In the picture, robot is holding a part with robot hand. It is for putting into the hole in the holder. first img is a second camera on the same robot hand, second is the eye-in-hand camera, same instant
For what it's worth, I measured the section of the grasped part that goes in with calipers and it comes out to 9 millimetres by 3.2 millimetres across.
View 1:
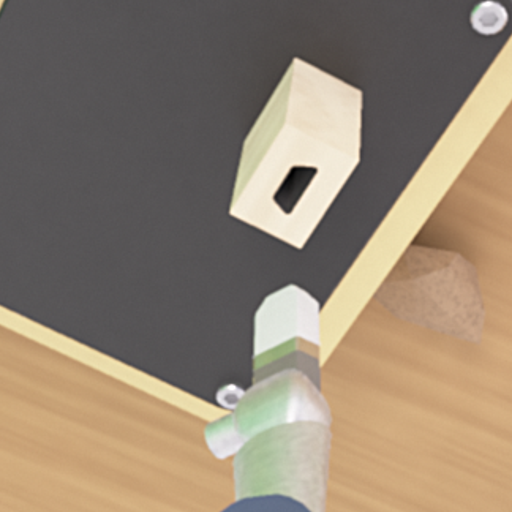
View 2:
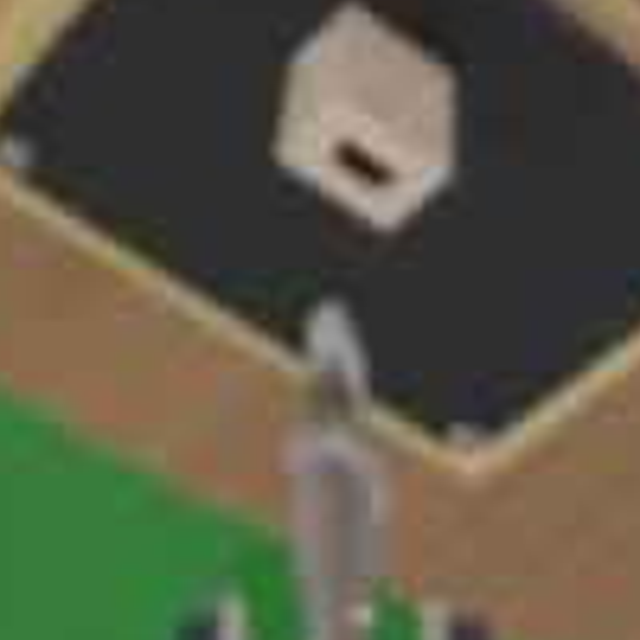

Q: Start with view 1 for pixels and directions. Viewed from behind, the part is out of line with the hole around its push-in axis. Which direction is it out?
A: Clockwise
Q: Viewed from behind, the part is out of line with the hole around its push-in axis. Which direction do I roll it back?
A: Counterclockwise
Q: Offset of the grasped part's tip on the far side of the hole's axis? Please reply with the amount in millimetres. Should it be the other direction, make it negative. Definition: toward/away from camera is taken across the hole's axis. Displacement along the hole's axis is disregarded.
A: -1.5
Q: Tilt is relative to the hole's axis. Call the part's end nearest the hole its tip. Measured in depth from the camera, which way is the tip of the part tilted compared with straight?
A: Toward the camera
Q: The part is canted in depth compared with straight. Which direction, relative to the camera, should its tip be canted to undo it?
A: Away from the camera
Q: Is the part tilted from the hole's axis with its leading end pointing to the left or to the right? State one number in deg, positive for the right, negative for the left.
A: -4
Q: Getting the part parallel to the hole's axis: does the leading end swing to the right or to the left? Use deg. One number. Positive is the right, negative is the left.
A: 4
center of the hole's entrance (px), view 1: (293, 187)
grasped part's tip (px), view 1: (283, 296)
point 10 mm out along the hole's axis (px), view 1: (288, 223)
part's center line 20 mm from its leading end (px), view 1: (282, 408)
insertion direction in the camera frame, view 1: [0.08, -0.44, 0.89]
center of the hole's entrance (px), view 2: (363, 166)
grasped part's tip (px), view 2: (335, 320)
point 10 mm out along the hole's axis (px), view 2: (358, 215)
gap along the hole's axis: 29.6 mm
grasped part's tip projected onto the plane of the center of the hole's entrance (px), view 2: (353, 160)
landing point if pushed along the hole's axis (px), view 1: (297, 179)
